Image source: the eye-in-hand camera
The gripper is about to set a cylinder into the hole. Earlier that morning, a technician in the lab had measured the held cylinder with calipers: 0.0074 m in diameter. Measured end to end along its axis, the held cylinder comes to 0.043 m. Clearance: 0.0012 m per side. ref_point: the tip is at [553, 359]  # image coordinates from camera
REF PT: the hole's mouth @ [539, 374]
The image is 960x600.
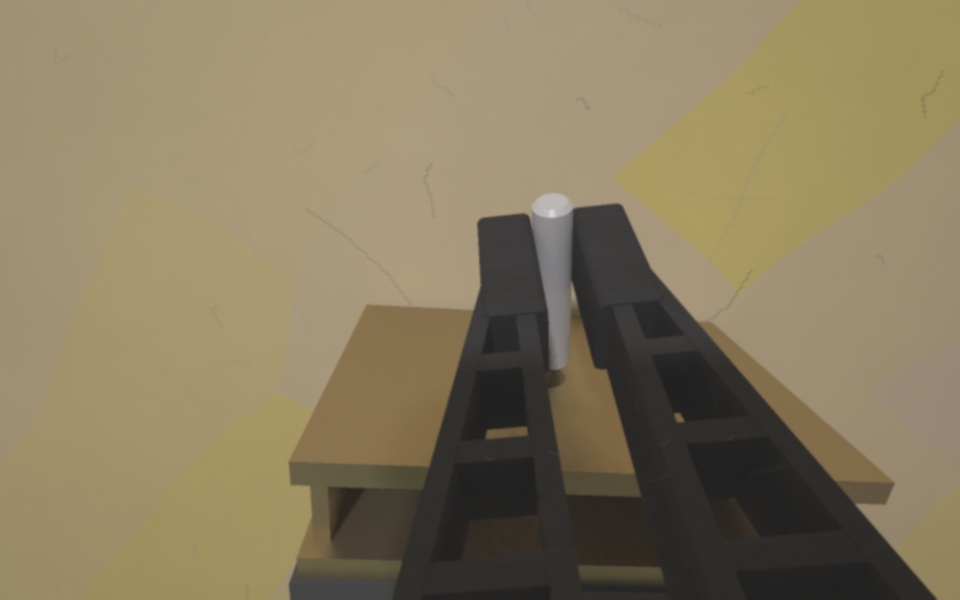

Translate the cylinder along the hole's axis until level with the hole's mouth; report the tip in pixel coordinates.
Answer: [552, 364]
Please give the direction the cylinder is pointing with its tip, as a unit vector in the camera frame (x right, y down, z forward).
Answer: [0.10, 0.74, 0.67]
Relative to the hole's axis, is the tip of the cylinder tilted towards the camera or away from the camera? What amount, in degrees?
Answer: Away, 23 deg
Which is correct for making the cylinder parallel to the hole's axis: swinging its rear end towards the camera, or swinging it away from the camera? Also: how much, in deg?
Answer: Away, 23 deg
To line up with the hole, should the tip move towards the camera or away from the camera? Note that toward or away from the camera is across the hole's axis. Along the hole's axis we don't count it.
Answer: Towards
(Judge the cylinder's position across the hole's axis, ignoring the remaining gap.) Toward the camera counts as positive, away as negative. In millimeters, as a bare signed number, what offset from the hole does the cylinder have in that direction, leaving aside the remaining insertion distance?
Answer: -6
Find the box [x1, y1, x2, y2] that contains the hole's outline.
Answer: [518, 364, 561, 386]
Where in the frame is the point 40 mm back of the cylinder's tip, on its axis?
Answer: [552, 214]
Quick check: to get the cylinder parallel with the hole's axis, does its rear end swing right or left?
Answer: Right
